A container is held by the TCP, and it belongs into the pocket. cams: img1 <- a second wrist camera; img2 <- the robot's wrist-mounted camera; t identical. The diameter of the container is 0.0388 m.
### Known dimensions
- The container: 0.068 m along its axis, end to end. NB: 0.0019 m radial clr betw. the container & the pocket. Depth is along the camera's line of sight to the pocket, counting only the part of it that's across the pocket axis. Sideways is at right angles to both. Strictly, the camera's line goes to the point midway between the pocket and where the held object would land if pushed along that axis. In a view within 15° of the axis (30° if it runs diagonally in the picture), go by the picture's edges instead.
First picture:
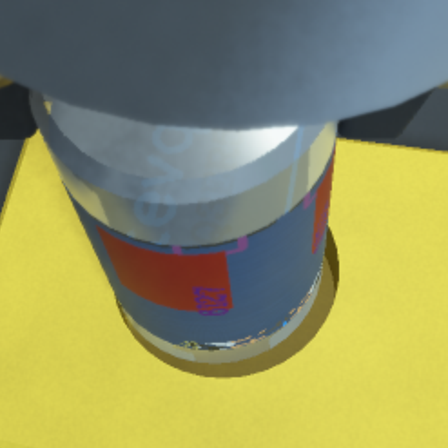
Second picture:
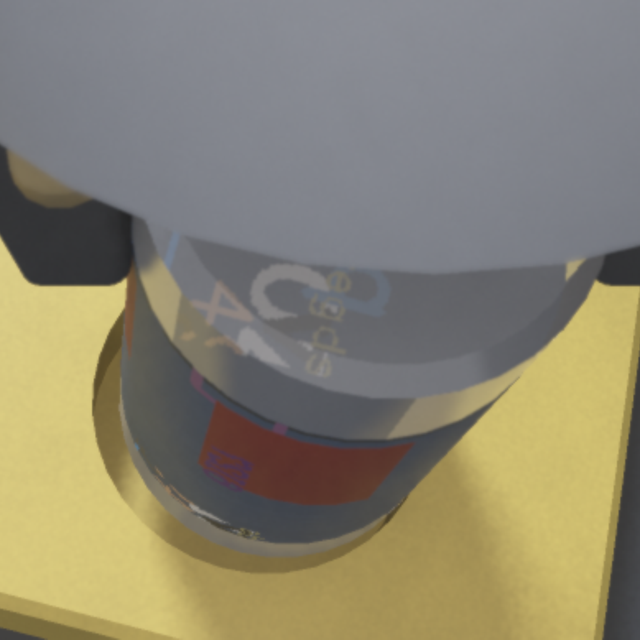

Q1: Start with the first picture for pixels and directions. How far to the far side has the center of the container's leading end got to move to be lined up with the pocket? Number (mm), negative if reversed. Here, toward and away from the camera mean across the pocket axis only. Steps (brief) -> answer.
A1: The first picture: lower end at (217, 266), pocket at (225, 268)
The second picture: lower end at (275, 403), pocket at (264, 400)
Let g be the gap along the axis, d the offset away from the first picture's camera, and s the offset to the right in the first picture
s ≈ -1.4 mm
In the first picture it looks 0.5 mm out along the axis: 0.38 g + 0.92 d + 0.01 s = 0.5
In the second picture it looks 0.3 mm out along the axis: 0.31 g - 0.85 d - 0.43 s = 0.3
Solving: g = 0.3 mm, d = 0.5 mm
=> -0.5
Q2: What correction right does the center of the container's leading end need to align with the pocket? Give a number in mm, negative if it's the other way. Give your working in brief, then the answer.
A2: Lower end at (217, 266), pocket at (225, 268)
Gap along the axis ≈ 0.2 mm
Pushed straight in, it lands at (217, 267)
Its miss has a component of 7.4 px left
Scale that way ≈ 5.37 px/mm
Offset = 7.4 / 5.37 = 1.4 mm
=> 1.4
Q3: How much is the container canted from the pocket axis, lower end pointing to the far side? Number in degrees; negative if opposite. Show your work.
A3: If it were straight, the container would be seen about 23° from end-on
It's seen about 22° from end-on
Its upper end leans 23 - 22 = 1° to the near side, so its lower end points to the far side
=> 1
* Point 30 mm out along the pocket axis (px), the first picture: (214, 195)
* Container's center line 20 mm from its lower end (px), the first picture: (210, 221)
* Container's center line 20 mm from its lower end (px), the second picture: (298, 351)
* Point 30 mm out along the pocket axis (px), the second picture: (298, 318)
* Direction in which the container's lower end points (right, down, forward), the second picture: [-0.14, 0.39, 0.91]
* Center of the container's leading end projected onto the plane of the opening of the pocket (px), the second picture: (275, 403)
